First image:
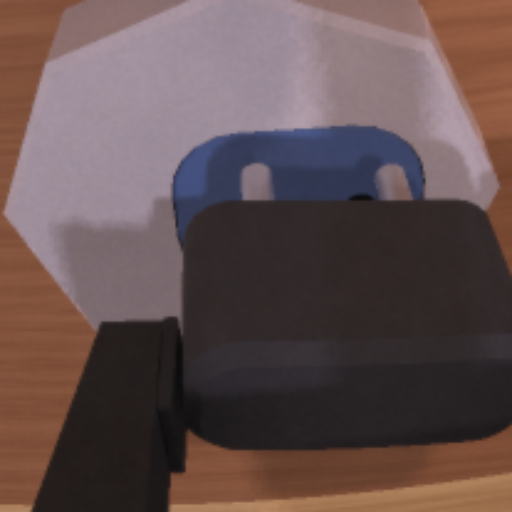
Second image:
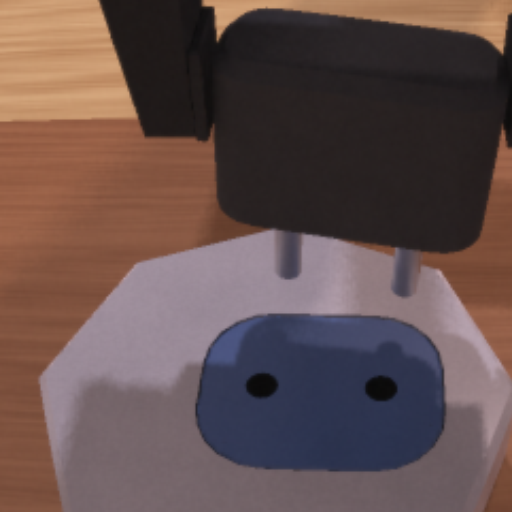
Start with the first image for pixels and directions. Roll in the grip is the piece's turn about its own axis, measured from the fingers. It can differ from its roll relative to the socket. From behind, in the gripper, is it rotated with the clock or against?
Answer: with
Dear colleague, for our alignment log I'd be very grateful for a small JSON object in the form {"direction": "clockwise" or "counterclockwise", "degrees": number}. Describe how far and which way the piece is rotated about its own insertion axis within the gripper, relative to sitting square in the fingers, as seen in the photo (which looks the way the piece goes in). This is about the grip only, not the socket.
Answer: {"direction": "clockwise", "degrees": 8}
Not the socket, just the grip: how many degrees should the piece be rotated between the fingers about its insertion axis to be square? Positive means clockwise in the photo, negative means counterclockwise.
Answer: -8°
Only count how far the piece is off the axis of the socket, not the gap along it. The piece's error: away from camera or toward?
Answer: Toward the camera.
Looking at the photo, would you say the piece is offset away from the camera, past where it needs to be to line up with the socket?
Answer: No
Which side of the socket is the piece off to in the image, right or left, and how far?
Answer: Right, 4 mm
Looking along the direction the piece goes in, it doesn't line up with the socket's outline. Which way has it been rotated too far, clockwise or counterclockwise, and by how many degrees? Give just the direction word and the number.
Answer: clockwise 8
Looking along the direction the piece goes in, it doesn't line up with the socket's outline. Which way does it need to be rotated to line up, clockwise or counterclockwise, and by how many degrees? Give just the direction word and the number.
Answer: counterclockwise 8
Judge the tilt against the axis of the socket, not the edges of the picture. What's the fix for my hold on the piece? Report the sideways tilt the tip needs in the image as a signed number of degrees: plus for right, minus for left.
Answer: 3°
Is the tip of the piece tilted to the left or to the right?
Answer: The tip is tilted to the left.
